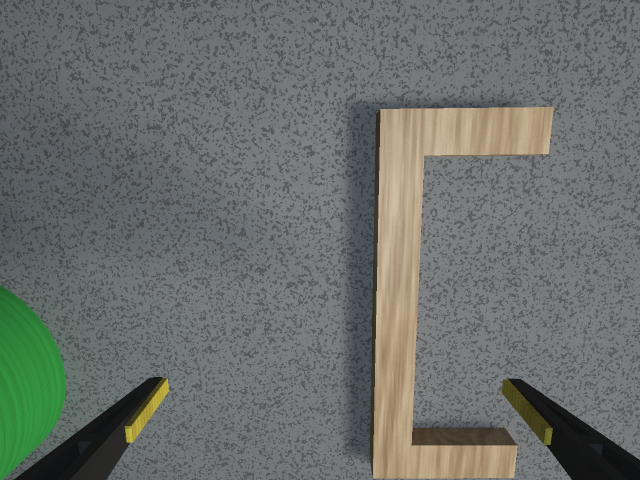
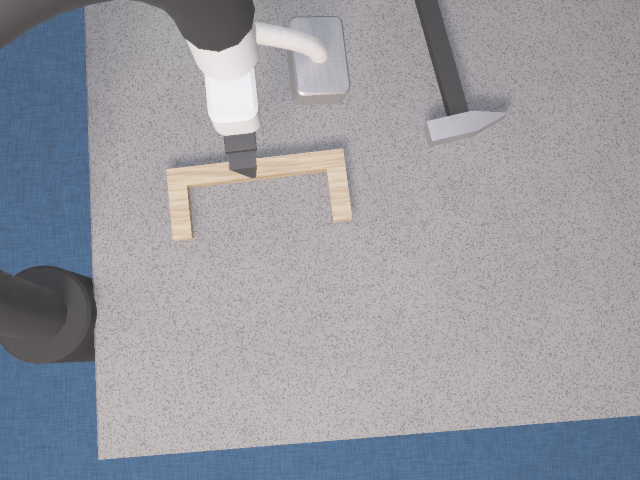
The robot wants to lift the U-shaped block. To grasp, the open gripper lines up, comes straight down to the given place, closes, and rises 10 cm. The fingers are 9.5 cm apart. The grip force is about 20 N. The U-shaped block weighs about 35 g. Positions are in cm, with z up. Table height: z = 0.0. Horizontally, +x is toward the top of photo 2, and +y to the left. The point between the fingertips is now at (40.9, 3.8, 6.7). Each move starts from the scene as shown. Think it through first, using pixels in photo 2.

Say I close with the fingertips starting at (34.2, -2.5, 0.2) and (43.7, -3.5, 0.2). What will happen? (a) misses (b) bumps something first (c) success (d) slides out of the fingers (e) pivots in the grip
Open fingertips: (319, 208) and (329, 113)
Their height above the table: 0.2 cm
Way in: clear.
The fingers overlap it by 1.0 cm from their tips.
Width at the pads: 1.8 cm
Once gripped, the pads press on it about 15° from head-on.
Weight: about 35 g
Center of mass: (257, 182), 6.7 cm horizontally from the middle of where it's gripped
The pads can hold that.
Answer: c

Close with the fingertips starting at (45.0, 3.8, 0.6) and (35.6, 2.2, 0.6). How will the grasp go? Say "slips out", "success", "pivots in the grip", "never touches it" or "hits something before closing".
Open fingertips: (254, 99) and (270, 193)
Their height above the table: 0.6 cm
Way in: clear.
The fingers overlap it by 0.6 cm from their tips.
Width at the pads: 1.8 cm
Once gripped, the pads press on it about 5° from head-on.
Weight: about 35 g
Center of mass: (257, 182), 1.5 cm horizontally from the middle of where it's gripped
The pads can hold that.
Answer: success

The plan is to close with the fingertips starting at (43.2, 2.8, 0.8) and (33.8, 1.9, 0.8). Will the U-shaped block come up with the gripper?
Open fingertips: (264, 116) and (272, 212)
Their height above the table: 0.8 cm
Way in: clear.
The fingers overlap it by 0.4 cm from their tips.
Width at the pads: 1.7 cm
Once gripped, the pads press on it head-on.
Weight: about 35 g
Center of mass: (257, 182), 1.7 cm horizontally from the middle of where it's gripped
The pads can hold that.
Answer: Yes.

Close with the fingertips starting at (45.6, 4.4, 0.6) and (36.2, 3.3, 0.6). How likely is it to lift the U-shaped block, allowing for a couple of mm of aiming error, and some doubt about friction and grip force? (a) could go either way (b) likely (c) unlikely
Open fingertips: (249, 93) and (258, 187)
Their height above the table: 0.6 cm
Way in: clear.
The fingers overlap it by 0.6 cm from their tips.
Width at the pads: 1.7 cm
Once gripped, the pads press on it head-on.
Weight: about 35 g
Center of mass: (257, 182), 1.4 cm horizontally from the middle of where it's gripped
The pads can hold that.
Answer: b

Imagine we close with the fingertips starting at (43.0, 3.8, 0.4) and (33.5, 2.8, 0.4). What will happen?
Open fingertips: (254, 120) and (264, 215)
Their height above the table: 0.4 cm
Way in: clear.
The fingers overlap it by 0.8 cm from their tips.
Width at the pads: 1.7 cm
Once gripped, the pads press on it head-on.
Weight: about 35 g
Center of mass: (257, 182), 1.3 cm horizontally from the middle of where it's gripped
The pads can hold that.
Answer: It's held firmly, and lifts cleanly.

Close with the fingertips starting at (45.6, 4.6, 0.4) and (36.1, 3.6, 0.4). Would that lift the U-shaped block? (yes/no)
Open fingertips: (246, 94) and (256, 188)
Their height above the table: 0.4 cm
Way in: clear.
The fingers overlap it by 0.8 cm from their tips.
Width at the pads: 1.7 cm
Once gripped, the pads press on it head-on.
Weight: about 35 g
Center of mass: (257, 182), 1.4 cm horizontally from the middle of where it's gripped
The pads can hold that.
Answer: yes
